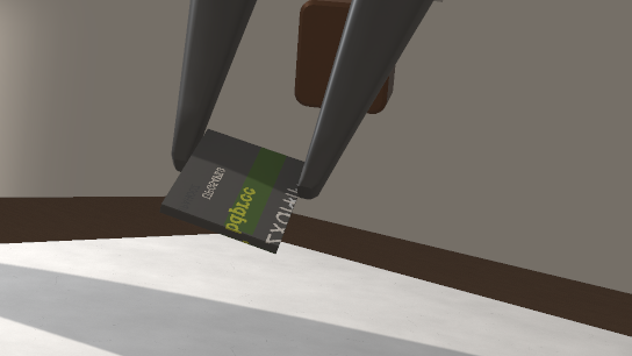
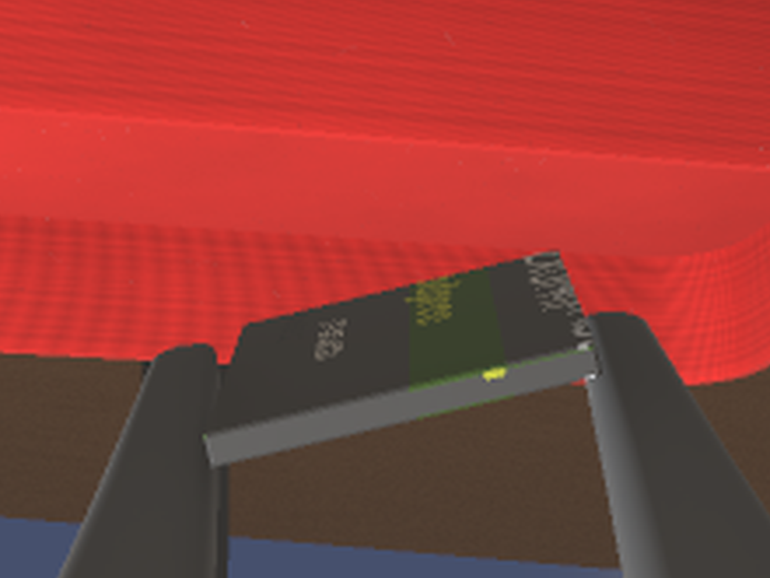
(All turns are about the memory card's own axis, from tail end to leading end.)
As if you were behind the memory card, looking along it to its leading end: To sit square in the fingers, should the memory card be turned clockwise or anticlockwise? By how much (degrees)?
clockwise, 9°
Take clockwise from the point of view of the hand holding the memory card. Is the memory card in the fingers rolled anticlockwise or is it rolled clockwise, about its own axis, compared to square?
anticlockwise
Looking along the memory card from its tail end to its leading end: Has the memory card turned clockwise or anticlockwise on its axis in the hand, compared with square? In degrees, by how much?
anticlockwise, 9°
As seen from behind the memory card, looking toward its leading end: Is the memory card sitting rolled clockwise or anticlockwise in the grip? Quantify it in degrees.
anticlockwise, 9°
